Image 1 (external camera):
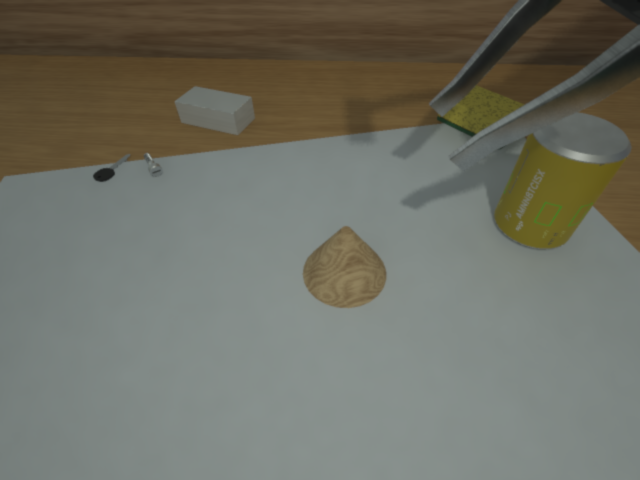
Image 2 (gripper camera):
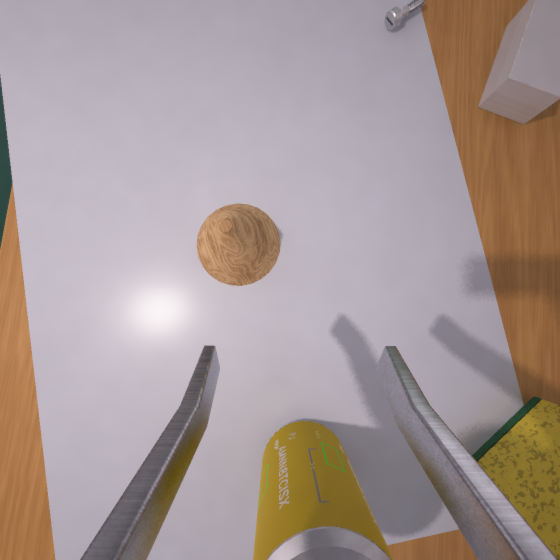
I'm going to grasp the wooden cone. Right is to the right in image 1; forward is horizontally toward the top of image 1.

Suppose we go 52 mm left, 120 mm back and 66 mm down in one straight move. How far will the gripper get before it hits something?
All the way
